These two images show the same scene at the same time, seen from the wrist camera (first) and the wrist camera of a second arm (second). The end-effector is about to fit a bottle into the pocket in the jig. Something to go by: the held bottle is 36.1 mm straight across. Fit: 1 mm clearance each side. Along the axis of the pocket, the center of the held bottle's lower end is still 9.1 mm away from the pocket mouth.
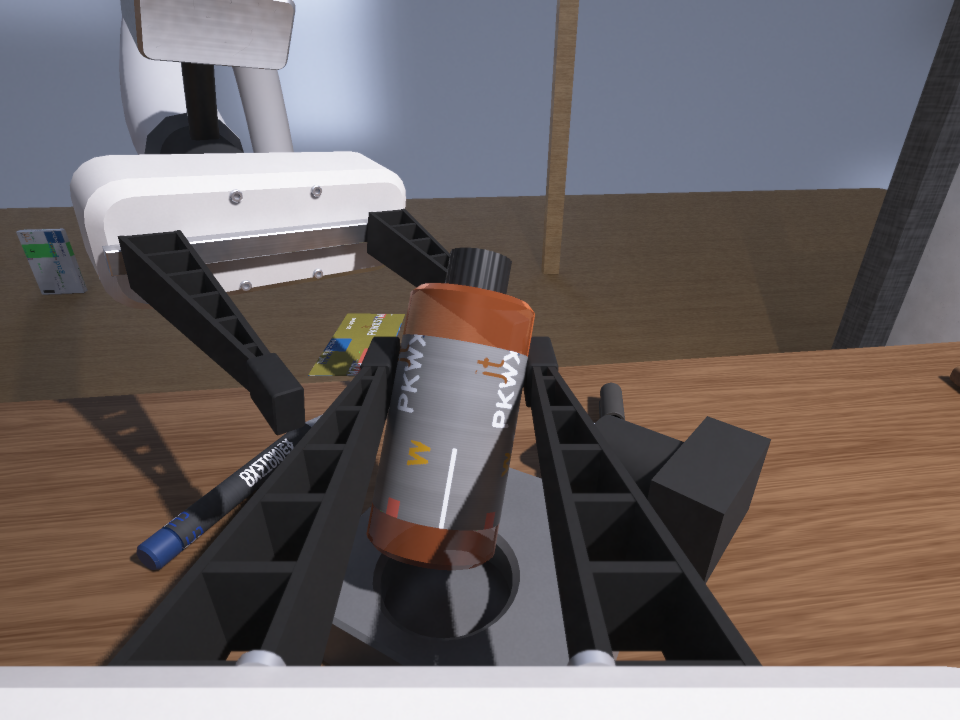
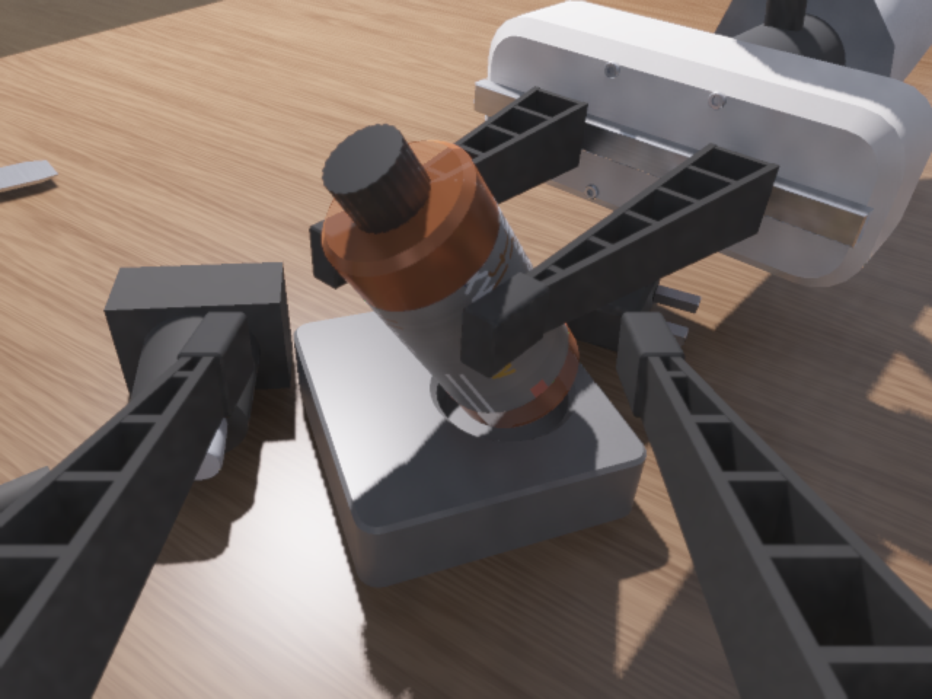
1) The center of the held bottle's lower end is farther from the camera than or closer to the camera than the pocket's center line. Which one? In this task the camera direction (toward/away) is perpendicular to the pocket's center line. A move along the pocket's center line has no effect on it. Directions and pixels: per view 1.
farther
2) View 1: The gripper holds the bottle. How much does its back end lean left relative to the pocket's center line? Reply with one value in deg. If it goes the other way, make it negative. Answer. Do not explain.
-13
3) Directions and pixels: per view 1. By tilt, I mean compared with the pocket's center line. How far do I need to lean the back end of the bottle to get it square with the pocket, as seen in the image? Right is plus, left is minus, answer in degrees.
-13°
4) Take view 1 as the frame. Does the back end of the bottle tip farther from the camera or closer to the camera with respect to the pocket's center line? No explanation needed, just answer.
farther
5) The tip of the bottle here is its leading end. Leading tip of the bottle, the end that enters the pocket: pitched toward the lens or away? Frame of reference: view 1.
Toward the lens
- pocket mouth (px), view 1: [446, 571]
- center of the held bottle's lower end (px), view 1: [429, 547]
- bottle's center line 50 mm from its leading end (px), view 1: [460, 372]
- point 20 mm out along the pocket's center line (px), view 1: [444, 519]
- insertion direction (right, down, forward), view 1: [0.00, 0.89, 0.46]
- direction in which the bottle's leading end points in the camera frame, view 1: [-0.17, 0.98, -0.05]
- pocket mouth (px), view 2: [503, 388]
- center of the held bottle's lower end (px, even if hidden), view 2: [517, 371]
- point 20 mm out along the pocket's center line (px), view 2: [509, 333]
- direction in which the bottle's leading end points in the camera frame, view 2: [0.42, 0.51, 0.75]
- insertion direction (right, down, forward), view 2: [-0.05, 0.78, 0.62]
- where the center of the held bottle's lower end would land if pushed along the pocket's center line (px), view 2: [514, 396]
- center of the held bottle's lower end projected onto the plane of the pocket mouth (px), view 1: [431, 570]
